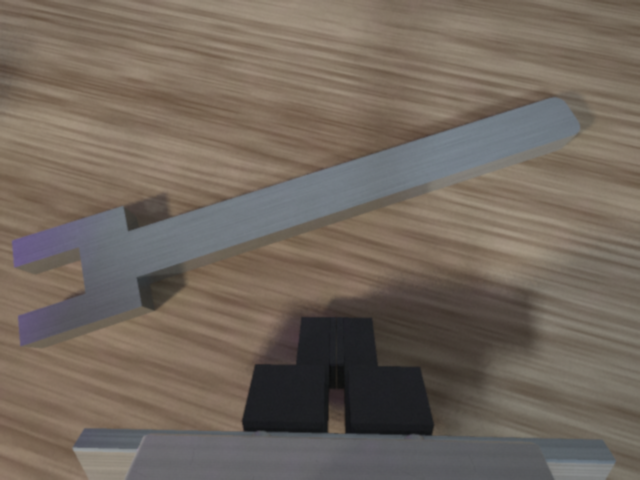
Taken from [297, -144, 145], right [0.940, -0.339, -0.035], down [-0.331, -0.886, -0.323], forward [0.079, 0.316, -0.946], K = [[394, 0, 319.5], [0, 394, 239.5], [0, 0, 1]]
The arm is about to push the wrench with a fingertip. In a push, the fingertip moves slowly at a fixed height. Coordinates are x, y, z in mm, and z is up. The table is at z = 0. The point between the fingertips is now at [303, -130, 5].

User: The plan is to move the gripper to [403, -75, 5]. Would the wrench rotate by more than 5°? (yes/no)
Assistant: yes
